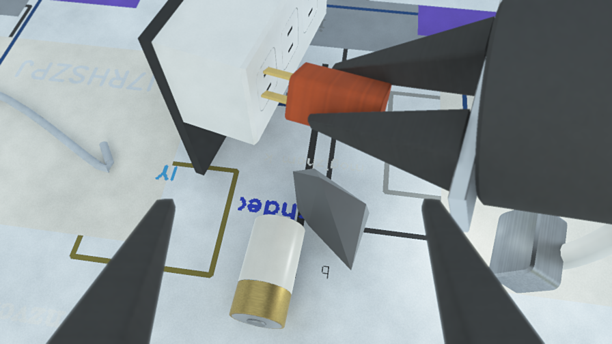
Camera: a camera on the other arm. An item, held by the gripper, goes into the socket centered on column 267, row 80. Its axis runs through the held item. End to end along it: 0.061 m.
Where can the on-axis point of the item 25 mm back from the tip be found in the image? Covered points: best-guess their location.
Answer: [310, 94]
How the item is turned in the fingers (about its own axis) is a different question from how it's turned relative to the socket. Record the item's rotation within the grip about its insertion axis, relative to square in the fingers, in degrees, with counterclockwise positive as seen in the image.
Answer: -27°
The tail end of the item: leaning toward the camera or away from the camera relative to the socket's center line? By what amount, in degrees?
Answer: toward, 1°
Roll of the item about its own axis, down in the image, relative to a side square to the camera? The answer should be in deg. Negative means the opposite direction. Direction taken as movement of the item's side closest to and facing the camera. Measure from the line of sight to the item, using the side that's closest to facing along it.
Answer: +25
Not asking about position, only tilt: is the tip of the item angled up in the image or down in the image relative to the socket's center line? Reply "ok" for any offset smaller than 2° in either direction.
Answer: ok
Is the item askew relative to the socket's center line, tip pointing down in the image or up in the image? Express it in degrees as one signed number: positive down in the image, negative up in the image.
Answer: +1
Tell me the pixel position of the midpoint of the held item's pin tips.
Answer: [264, 81]
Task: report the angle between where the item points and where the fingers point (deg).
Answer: 19°
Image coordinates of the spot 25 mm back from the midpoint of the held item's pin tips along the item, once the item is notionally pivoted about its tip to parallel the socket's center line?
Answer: [310, 95]
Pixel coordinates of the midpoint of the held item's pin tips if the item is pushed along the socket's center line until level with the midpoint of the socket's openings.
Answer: [255, 79]
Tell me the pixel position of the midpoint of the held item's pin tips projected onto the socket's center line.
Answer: [275, 82]
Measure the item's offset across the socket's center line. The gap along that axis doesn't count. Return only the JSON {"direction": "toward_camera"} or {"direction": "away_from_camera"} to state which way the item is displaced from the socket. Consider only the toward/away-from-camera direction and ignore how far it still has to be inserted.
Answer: {"direction": "toward_camera"}
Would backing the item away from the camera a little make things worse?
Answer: No
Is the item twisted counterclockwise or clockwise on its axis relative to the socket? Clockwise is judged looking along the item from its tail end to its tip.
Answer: clockwise
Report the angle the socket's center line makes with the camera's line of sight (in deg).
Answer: 71°
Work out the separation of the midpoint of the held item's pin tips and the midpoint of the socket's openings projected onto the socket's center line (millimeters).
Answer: 4.7 mm
